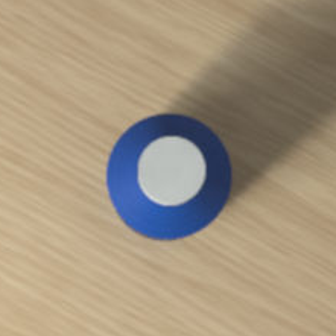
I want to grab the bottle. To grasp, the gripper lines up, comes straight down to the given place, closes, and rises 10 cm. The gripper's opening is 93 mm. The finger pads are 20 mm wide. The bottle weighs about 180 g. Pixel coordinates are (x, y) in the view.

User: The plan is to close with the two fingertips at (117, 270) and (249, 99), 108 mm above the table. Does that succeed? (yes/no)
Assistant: yes
